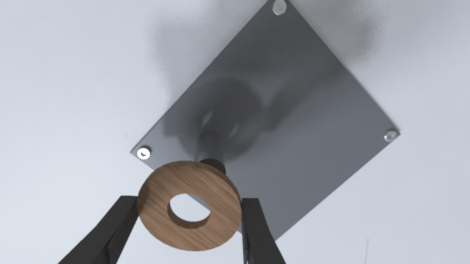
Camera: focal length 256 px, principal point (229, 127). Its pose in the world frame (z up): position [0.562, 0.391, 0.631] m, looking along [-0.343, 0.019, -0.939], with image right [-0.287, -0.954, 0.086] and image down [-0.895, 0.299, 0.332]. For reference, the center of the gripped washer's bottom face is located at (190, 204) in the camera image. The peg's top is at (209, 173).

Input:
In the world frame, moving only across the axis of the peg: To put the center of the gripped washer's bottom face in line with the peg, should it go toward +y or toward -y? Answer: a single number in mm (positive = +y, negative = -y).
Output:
-11.1
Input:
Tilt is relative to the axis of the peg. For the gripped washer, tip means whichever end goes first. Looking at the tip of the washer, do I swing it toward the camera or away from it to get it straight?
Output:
Away
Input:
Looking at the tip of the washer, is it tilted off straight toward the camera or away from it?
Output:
Toward
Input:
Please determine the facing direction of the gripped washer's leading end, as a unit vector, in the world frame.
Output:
[0.00, -0.16, -0.99]
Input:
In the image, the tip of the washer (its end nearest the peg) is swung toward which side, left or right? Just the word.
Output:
right
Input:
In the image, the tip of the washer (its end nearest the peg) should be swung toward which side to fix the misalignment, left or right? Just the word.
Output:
left
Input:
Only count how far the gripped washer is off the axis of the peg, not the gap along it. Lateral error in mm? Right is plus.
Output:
-7.0 mm
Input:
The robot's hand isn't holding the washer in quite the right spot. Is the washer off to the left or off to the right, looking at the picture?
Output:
It's off to the left.
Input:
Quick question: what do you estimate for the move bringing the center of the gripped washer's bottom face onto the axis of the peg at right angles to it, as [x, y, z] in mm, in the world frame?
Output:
[9.4, -11.1, 0.0]
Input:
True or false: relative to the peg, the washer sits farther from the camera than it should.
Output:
True
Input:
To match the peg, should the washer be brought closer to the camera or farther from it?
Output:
Closer
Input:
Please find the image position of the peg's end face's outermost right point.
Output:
(225, 173)
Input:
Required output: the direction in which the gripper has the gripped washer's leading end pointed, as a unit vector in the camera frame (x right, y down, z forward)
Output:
[0.07, -0.37, 0.93]
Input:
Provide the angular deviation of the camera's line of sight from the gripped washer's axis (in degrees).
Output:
40.5
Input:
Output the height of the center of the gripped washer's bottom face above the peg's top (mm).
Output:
3.5
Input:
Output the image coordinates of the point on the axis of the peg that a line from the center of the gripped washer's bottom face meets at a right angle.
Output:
(209, 177)
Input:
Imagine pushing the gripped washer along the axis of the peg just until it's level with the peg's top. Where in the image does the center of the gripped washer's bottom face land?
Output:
(191, 199)
